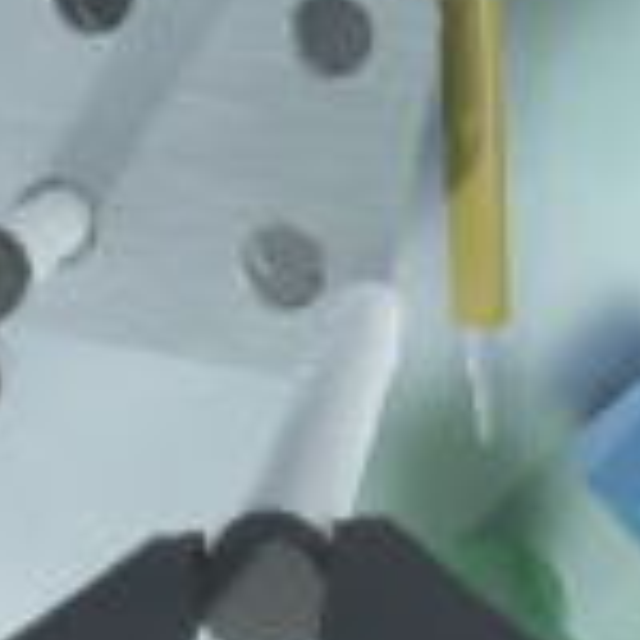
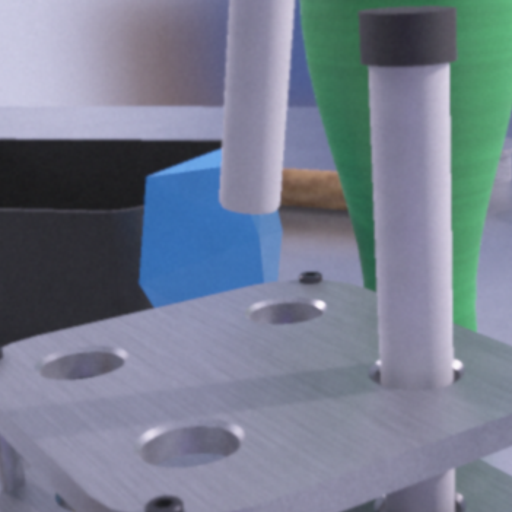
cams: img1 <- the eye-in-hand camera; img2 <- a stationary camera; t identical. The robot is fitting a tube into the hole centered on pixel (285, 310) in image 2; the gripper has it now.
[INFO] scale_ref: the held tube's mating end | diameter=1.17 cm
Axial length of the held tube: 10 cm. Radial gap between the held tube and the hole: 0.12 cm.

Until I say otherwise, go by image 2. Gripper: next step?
Tilt the tube's tail end 8 deg left, pivoting on its leading end. Move the tube 5.5 mm right and 14.7 mm toward the camera. Then push it straight in.
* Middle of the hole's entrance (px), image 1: x=284, y=266
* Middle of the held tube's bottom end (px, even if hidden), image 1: x=370, y=315
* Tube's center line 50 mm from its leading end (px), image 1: x=328, y=425
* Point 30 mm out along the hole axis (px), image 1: x=272, y=298
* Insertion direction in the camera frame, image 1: [0.00, -0.31, 0.95]
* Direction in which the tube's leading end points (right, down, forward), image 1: [0.10, -0.40, 0.91]
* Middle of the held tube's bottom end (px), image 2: x=249, y=207
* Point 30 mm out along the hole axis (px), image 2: x=274, y=152
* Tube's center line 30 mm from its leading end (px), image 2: x=258, y=49
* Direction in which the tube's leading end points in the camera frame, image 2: [-0.10, 0.93, 0.36]
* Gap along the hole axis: 16.9 mm
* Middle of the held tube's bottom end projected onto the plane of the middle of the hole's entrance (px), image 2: x=255, y=289
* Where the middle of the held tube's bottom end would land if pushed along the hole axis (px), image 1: x=371, y=296
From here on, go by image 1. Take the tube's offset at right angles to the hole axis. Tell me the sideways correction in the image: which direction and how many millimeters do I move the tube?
Left, 14.7 mm
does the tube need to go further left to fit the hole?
yes
